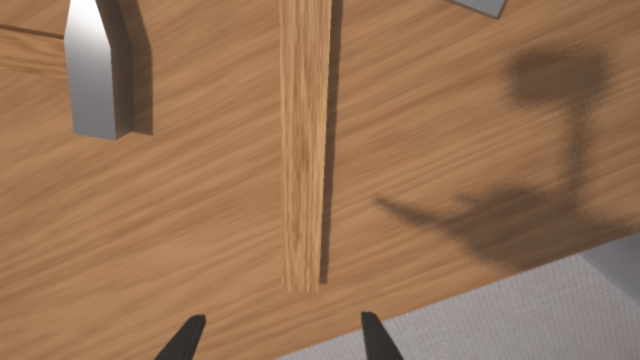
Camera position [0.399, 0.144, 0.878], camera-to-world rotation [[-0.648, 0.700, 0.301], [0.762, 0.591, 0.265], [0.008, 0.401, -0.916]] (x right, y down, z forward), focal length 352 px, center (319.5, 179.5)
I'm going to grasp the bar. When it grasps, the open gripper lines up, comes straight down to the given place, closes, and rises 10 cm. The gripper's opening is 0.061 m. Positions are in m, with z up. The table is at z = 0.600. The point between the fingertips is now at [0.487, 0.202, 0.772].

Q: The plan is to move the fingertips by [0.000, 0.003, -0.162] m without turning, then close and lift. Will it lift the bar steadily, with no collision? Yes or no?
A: Yes

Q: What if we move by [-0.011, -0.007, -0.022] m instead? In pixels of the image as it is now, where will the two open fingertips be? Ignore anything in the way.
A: [221, 256] and [361, 253]

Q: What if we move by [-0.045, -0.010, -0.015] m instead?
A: [258, 207] and [415, 205]
